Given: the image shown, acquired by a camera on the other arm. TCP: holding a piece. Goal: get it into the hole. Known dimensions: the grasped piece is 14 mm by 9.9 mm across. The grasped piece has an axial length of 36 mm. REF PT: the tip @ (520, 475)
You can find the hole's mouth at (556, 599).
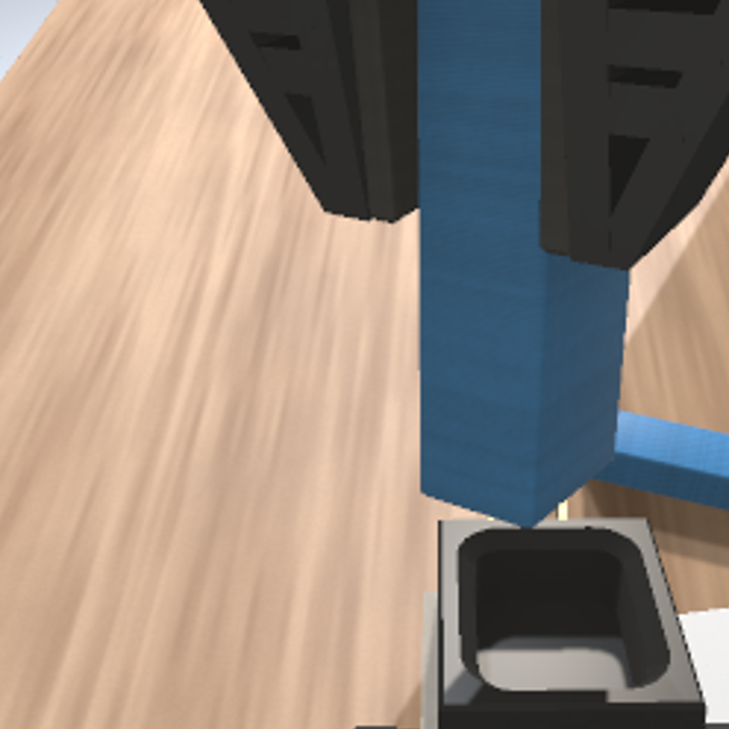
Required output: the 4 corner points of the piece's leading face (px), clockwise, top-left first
(415, 494), (511, 429), (617, 458), (531, 532)
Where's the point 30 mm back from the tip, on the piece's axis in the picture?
(538, 57)
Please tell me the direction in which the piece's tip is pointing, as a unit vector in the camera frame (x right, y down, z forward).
[-0.01, 0.90, 0.45]
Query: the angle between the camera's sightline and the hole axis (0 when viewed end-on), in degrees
50 degrees
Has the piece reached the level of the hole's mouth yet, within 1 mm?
No
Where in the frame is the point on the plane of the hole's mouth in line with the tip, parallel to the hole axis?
(514, 592)
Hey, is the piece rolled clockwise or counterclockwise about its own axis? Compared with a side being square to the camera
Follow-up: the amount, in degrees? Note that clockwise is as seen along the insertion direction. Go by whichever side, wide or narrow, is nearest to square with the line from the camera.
Clockwise, 29 degrees
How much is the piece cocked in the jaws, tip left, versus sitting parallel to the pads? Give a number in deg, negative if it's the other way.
-2
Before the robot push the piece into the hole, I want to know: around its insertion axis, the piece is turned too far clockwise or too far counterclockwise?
Too far clockwise
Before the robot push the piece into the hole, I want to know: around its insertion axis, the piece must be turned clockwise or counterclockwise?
Counterclockwise
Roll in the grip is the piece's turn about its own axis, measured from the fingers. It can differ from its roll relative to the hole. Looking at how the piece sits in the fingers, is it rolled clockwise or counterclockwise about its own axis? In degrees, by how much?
Clockwise, 2 degrees
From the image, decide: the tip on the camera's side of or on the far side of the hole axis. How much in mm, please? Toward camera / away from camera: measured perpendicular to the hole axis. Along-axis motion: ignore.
Far side, 0.5 mm
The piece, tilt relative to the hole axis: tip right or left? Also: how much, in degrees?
0 degrees
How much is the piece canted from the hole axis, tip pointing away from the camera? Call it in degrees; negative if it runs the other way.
-6
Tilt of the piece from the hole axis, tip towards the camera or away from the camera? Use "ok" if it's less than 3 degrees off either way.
Towards
